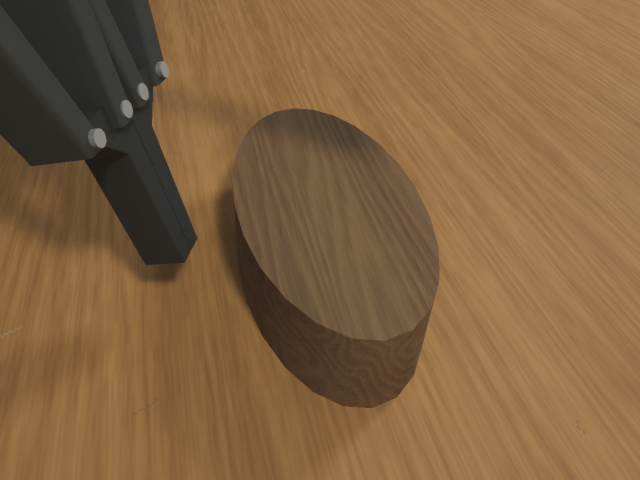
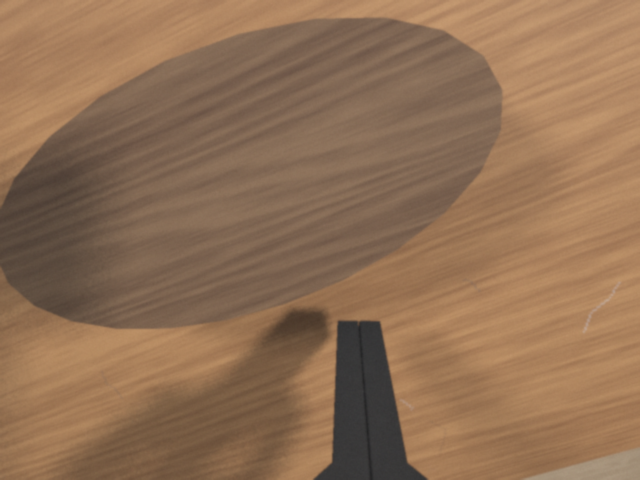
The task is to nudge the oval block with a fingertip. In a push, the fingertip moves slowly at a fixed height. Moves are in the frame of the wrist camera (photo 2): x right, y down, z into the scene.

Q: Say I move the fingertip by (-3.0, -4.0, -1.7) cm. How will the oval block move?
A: It slides along with almost no turn.

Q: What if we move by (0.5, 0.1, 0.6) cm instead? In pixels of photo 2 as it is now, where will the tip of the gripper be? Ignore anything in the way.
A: (372, 334)

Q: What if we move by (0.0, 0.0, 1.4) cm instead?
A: (353, 326)
